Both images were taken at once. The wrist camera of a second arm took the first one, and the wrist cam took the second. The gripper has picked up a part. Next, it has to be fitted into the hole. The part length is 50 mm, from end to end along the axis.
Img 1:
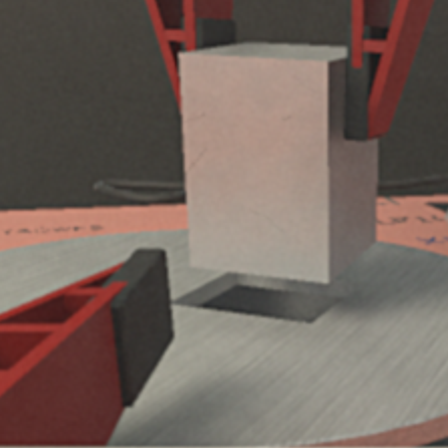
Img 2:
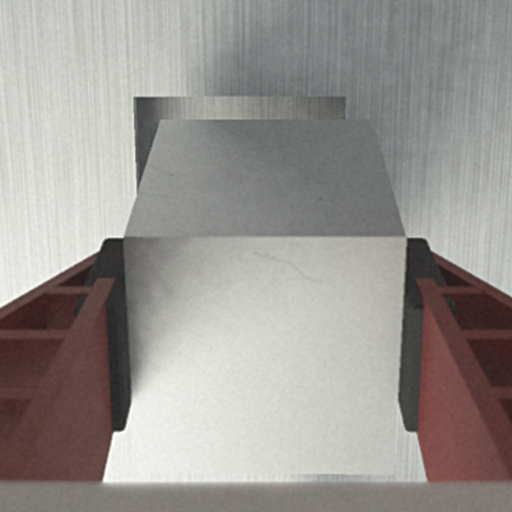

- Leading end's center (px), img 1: (288, 253)
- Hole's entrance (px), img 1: (270, 292)
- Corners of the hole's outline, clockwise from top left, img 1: (166, 303), (237, 267), (363, 283), (311, 323)
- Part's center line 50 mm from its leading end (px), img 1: (284, 53)
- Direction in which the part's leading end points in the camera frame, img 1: [-0.02, 0.96, 0.29]
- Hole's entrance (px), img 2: (240, 198)
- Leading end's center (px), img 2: (266, 217)
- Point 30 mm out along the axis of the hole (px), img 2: (236, 254)
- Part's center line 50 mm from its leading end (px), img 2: (264, 359)
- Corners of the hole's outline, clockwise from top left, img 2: (132, 96), (345, 96), (341, 294), (140, 294)
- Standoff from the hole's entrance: 11.0 mm
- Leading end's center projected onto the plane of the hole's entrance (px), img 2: (266, 199)
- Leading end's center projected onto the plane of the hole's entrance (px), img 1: (287, 295)

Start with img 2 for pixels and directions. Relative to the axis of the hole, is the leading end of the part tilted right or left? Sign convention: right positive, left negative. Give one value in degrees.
0

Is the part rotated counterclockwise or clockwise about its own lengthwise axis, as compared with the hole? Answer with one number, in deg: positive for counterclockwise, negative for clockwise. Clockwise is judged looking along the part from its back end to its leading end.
0

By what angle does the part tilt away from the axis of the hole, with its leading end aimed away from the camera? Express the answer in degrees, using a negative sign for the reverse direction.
-4
